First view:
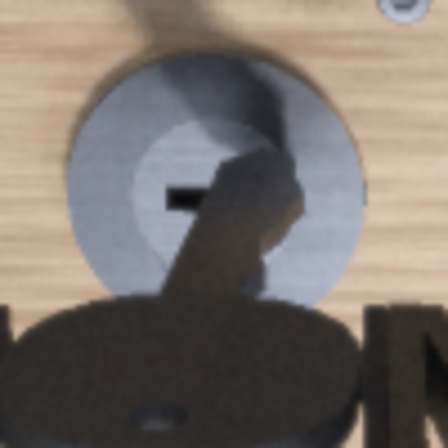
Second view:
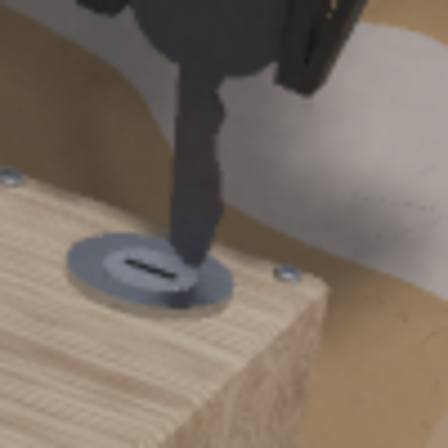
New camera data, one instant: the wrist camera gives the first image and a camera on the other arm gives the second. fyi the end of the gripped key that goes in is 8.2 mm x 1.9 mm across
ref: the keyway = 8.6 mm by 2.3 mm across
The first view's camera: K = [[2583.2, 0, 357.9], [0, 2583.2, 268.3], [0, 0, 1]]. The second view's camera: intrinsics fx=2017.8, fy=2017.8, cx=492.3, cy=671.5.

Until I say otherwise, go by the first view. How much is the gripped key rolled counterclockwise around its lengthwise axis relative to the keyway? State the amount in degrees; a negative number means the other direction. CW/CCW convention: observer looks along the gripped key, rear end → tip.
0
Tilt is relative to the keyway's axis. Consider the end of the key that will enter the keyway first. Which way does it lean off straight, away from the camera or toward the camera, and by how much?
Toward the camera, 5°
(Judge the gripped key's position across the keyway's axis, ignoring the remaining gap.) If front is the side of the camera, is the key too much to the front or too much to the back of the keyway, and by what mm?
Too much to the front, 5 mm.
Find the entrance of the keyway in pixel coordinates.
[215, 199]
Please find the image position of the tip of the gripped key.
[275, 159]
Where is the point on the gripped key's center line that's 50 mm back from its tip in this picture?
[160, 433]
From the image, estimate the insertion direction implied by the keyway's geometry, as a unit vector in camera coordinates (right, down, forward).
[0.06, -0.34, 0.94]
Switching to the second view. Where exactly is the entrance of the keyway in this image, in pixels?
[150, 269]
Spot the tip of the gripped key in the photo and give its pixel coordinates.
[194, 264]
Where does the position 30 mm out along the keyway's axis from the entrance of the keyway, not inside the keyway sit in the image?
[179, 78]
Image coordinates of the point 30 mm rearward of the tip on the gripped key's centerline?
[207, 74]
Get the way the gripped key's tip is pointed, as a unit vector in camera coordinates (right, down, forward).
[-0.15, 0.79, 0.59]
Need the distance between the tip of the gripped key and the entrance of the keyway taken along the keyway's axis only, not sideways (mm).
1 mm
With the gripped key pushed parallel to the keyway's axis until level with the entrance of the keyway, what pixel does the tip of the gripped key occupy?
[193, 272]
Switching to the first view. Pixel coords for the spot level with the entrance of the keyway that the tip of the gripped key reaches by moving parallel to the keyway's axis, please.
[277, 155]
